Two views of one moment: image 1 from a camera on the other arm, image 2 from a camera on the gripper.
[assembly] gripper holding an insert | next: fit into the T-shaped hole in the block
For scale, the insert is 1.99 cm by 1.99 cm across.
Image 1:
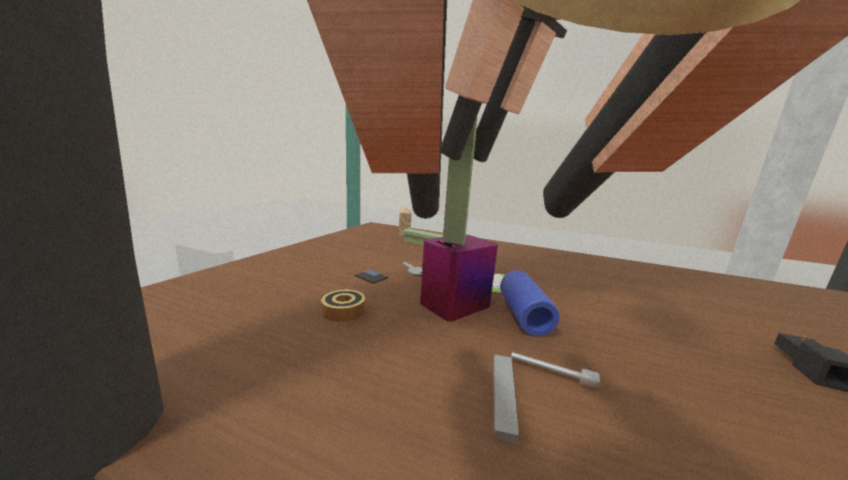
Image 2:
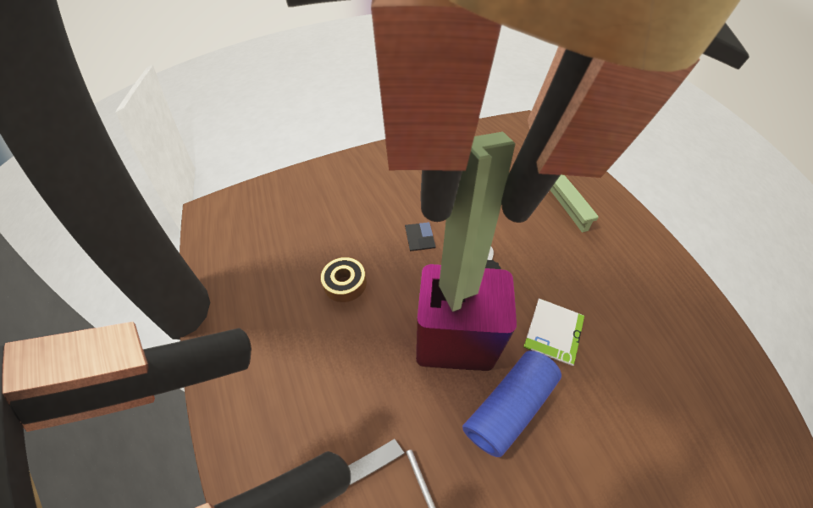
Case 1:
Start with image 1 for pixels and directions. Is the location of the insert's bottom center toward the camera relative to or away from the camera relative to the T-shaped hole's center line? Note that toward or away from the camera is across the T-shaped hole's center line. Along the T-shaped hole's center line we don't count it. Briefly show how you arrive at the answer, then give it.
Image 1: bottom at (456, 241), T-shaped hole at (450, 243)
Image 2: bottom at (460, 293), T-shaped hole at (448, 293)
Let g be the gap along the axis, d the offset away from image 1's camera, and s the offset to the right in image 1
s ≈ 4.8 mm
In image 1 it looks 1.8 mm out along the axis: 0.97 g + 0.25 d = 1.8
In image 2 it looks 6.8 mm across the axis (right is positive): 0.63 d + 0.78 s = 6.8
Solving: g = 0.6 mm, d = 4.9 mm
=> Away
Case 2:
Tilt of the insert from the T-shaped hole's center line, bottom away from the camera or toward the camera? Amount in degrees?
0 degrees
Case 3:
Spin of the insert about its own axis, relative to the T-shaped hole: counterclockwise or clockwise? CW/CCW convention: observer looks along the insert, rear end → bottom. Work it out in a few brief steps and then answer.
Across its bottom, its midline runs from (447, 239) to (465, 243)
Matched to the T-shaped hole, that would run from (449, 239) to (463, 243)
So it's rolled about 27° counterclockwise
=> Counterclockwise
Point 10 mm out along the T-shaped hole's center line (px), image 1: (451, 232)
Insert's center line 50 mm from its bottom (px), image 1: (461, 186)
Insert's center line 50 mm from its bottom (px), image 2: (471, 239)
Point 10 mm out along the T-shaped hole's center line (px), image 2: (450, 284)
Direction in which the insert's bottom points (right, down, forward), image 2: [0.01, 0.63, 0.78]
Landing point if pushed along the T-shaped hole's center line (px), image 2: (460, 294)
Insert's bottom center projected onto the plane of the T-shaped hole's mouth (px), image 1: (456, 242)
